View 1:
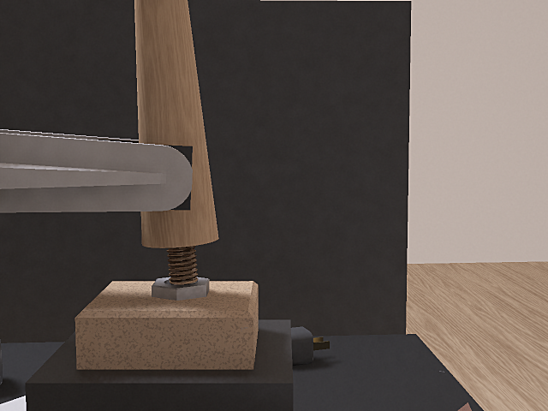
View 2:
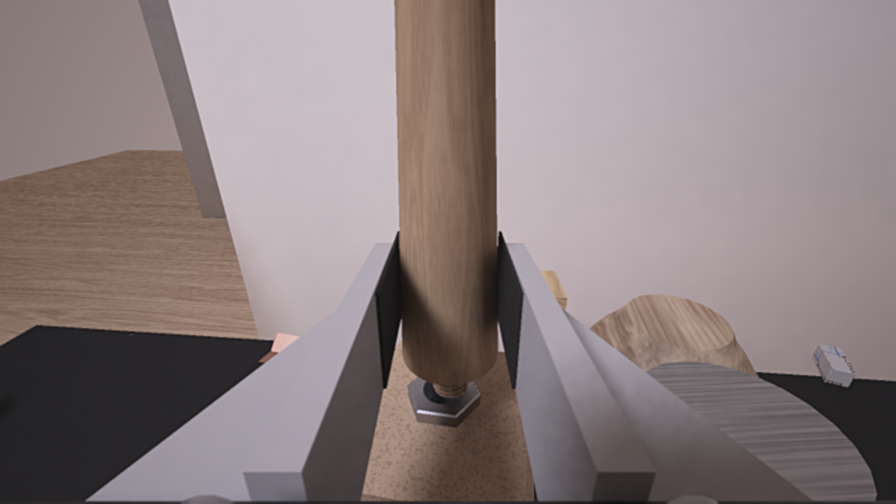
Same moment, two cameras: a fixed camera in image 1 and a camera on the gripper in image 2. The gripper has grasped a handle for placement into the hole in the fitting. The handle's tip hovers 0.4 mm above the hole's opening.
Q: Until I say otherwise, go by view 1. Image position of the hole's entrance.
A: (180, 281)

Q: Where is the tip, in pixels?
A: (183, 281)

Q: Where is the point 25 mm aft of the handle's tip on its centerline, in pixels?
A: (177, 207)

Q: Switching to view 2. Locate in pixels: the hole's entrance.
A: (443, 388)

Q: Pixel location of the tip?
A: (450, 385)

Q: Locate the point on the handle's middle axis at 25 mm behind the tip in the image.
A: (449, 314)

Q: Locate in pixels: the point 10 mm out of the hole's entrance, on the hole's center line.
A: (442, 360)

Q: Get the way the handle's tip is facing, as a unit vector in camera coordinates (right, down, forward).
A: [0.01, 0.87, 0.50]

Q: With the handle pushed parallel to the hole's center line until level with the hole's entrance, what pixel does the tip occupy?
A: (450, 386)

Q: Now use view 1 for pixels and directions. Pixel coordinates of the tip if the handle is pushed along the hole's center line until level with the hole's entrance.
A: (183, 282)

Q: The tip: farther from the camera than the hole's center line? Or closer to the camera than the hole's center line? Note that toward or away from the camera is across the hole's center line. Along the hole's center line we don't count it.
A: Closer

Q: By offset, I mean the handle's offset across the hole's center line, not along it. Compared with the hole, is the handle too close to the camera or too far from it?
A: Too close

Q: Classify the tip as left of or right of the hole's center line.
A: Right

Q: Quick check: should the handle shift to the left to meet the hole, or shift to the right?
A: It should shift to the left.

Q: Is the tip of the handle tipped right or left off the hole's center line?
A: Right
